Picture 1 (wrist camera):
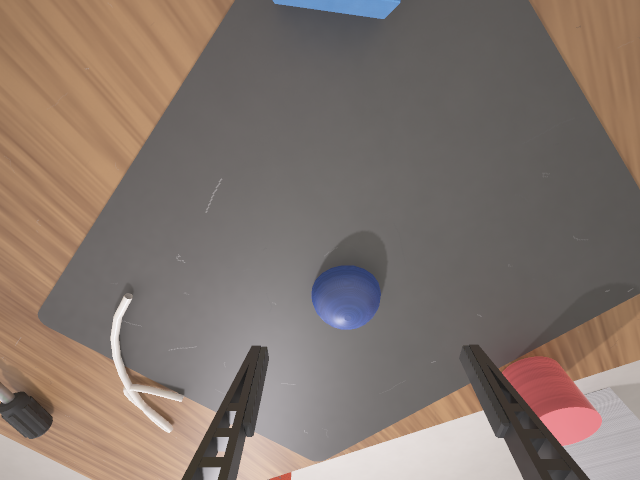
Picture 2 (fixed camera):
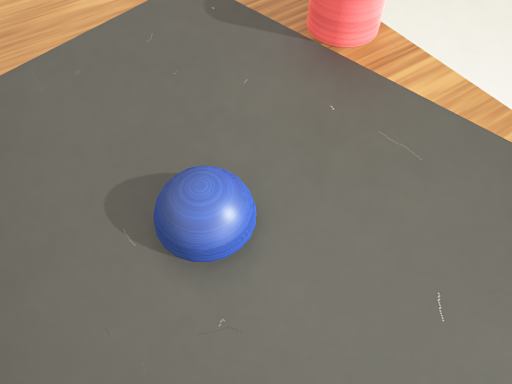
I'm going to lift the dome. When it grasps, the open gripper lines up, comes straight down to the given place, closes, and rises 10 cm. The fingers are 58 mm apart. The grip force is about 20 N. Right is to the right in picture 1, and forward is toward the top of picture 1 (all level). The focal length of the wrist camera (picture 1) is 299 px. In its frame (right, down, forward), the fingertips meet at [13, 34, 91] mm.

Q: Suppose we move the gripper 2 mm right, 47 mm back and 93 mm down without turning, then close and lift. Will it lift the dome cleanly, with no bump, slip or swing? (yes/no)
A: no

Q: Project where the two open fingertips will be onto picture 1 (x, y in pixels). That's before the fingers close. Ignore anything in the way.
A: [300, 287] and [389, 286]

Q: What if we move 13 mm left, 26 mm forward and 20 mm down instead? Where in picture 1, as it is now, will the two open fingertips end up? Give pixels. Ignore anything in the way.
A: [233, 246] and [413, 244]

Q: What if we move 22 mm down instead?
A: [278, 304] and [436, 302]

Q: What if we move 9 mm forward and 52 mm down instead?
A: [286, 243] and [418, 241]
